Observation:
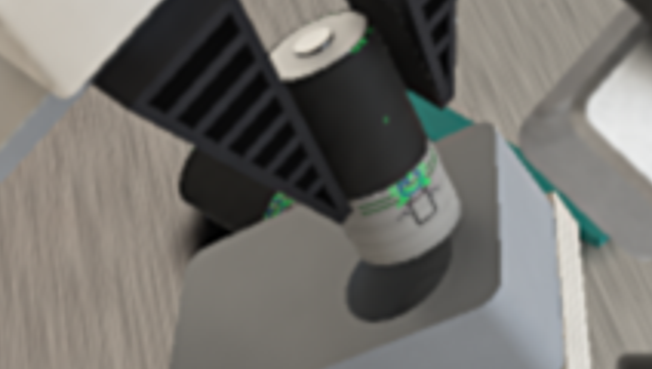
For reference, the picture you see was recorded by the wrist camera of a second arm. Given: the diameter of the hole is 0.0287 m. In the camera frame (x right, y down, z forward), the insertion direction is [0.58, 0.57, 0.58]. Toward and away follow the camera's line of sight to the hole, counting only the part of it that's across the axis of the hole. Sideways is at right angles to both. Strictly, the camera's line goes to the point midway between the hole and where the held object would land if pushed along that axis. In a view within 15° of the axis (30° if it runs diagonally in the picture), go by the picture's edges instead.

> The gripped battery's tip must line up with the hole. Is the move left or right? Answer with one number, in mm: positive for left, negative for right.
8
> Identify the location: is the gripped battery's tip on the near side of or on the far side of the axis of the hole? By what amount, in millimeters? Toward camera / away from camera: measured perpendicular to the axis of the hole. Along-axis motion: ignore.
2 mm to the far side
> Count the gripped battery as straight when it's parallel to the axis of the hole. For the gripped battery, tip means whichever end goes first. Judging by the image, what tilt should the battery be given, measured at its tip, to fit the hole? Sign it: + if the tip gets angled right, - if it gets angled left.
11°
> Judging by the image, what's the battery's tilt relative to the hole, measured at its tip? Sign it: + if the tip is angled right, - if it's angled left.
-11°
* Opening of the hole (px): [397, 271]
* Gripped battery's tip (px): [407, 227]
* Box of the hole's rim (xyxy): [345, 223, 451, 322]
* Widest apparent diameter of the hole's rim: 125 px
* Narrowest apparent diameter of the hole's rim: 74 px
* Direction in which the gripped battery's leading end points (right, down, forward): [0.44, 0.72, 0.54]
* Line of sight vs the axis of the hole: 53 degrees
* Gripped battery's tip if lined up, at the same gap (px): [383, 255]
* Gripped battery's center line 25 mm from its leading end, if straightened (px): [347, 156]
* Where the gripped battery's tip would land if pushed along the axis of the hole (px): [421, 244]
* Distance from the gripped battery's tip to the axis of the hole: 9 mm
